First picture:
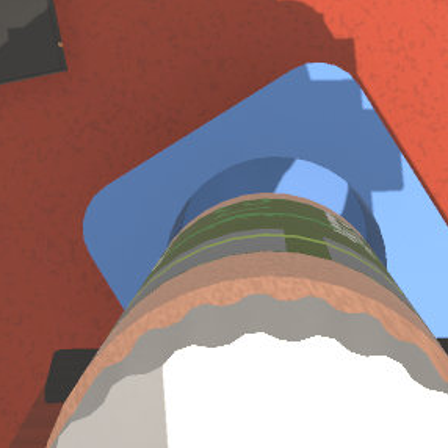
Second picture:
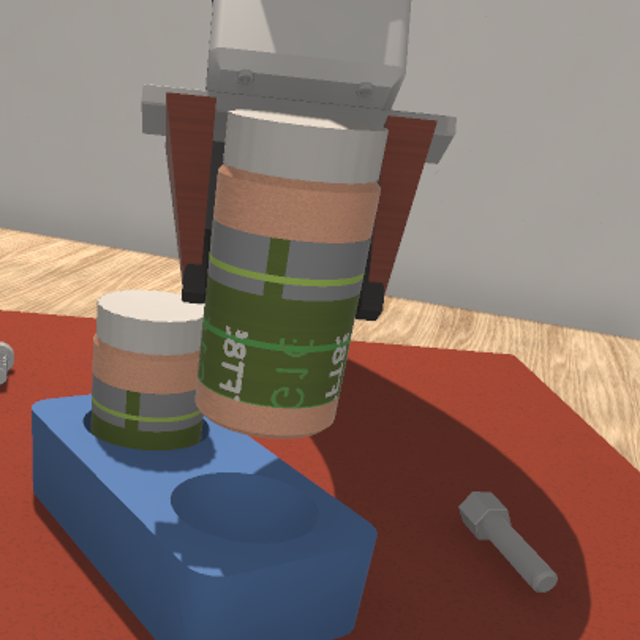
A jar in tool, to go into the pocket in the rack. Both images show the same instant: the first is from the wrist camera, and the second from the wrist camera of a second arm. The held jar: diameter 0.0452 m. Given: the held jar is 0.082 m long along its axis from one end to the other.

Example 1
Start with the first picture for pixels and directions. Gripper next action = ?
It's lined up and straight, so slide it straight in.
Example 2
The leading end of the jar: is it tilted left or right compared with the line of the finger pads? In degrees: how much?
0°
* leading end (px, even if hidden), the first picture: x=268, y=312
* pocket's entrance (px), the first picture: x=276, y=268
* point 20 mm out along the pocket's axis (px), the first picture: x=277, y=290
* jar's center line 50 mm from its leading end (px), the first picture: x=270, y=429
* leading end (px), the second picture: x=263, y=413
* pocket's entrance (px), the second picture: x=244, y=505
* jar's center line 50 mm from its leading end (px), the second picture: x=288, y=248
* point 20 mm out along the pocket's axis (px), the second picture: x=252, y=451
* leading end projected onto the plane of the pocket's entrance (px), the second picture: x=250, y=504
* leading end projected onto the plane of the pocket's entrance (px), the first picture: x=268, y=271
